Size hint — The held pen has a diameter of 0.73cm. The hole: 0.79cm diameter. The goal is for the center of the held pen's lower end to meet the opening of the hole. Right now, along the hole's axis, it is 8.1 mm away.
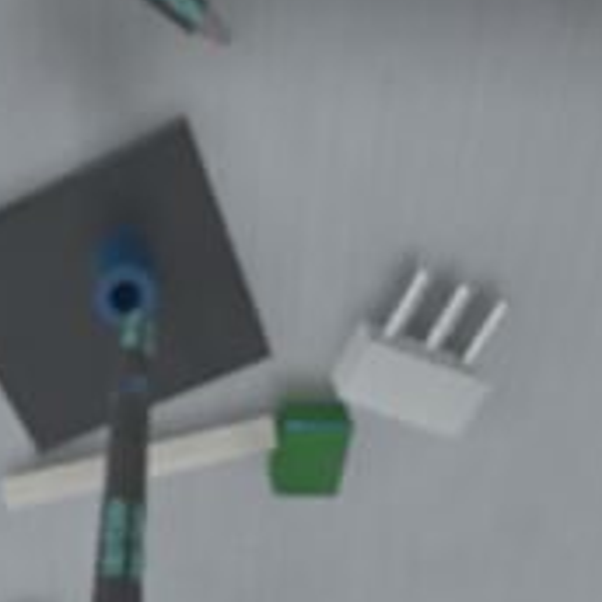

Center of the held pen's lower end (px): x=137, y=312
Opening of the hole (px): x=125, y=297
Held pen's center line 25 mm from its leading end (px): x=134, y=358
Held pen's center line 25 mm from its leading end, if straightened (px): x=140, y=363
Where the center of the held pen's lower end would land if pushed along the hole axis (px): x=136, y=297
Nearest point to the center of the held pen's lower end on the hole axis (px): x=126, y=312

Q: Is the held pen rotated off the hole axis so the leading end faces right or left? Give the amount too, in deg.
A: 2.9 deg right

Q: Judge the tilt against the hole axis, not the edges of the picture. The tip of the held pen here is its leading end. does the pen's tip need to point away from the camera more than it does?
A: no
